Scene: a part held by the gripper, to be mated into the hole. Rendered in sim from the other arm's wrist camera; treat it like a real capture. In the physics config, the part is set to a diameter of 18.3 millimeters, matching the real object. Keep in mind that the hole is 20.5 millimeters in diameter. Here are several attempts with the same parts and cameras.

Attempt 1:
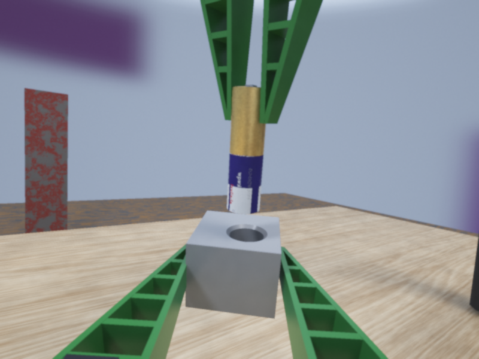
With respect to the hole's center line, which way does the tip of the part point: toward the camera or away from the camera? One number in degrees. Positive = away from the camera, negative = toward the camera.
0
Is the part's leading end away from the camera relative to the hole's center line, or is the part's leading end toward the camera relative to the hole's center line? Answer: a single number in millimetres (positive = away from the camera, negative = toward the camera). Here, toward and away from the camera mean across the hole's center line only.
-4.0
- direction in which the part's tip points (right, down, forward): [-0.05, 0.97, 0.25]

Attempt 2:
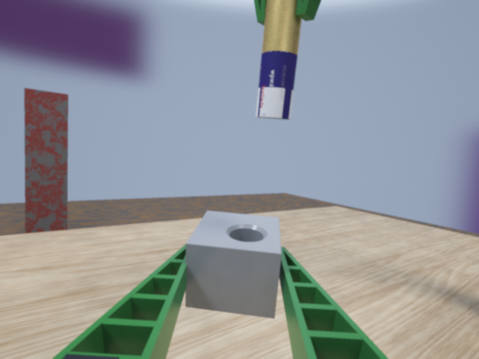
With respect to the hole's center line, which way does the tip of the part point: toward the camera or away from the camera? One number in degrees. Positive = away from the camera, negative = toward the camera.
-3
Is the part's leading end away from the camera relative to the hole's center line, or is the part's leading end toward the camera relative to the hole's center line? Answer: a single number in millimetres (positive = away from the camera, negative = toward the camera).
1.3
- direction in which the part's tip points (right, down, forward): [-0.08, 0.98, 0.20]

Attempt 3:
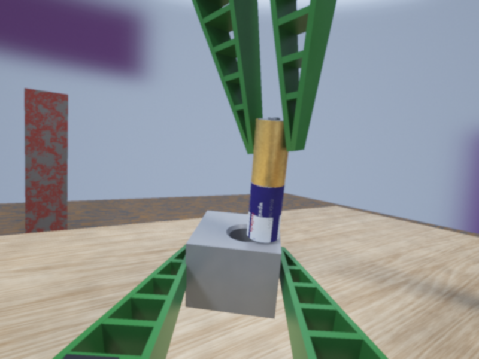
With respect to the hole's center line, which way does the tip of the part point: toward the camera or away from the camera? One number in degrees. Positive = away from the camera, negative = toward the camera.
1
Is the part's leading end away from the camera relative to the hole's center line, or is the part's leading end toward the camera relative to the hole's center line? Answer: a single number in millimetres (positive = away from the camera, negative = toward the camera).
-4.4
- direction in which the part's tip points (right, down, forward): [-0.06, 0.96, 0.26]

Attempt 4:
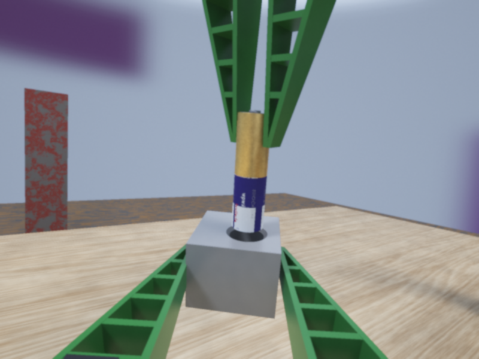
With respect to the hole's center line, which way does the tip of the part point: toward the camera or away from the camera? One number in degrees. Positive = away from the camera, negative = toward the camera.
0
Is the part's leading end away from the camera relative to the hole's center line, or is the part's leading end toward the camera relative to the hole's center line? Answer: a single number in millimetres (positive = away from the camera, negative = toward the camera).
0.0
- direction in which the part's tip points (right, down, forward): [-0.05, 0.97, 0.25]

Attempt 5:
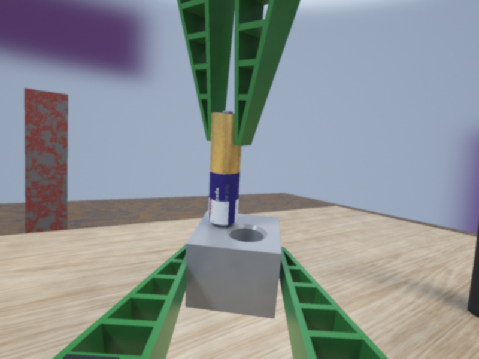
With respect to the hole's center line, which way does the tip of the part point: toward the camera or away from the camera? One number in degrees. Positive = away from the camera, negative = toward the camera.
0
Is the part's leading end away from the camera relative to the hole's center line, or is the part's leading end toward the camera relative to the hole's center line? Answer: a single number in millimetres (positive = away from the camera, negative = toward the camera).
11.3
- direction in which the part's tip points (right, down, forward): [-0.05, 0.97, 0.25]

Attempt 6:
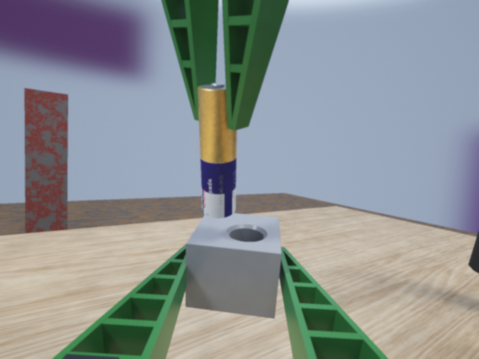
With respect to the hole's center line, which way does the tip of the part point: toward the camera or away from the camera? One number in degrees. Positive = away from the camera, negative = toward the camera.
12
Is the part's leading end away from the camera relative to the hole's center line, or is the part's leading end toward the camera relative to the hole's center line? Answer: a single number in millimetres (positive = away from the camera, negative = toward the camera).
-6.8
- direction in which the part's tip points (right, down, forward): [-0.02, 0.90, 0.44]

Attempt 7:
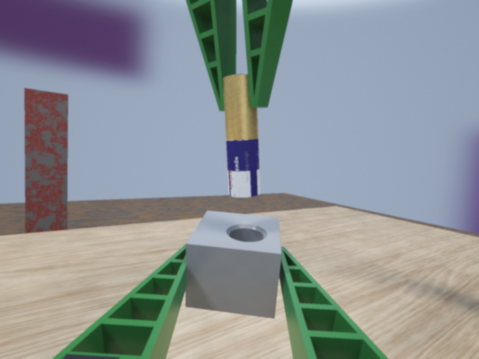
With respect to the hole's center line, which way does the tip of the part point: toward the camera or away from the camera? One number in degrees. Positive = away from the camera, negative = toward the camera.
-5
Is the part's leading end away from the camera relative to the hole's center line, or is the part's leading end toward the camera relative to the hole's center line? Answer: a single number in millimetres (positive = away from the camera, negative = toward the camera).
2.7
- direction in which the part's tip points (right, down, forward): [0.04, 0.99, 0.16]

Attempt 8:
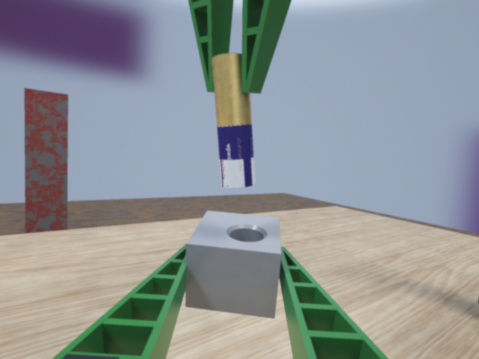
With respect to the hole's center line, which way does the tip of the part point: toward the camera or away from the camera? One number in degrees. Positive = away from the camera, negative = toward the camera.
-4
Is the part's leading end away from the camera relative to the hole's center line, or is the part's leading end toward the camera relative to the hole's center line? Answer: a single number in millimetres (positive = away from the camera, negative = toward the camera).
-6.9
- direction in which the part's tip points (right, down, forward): [0.06, 0.98, 0.18]
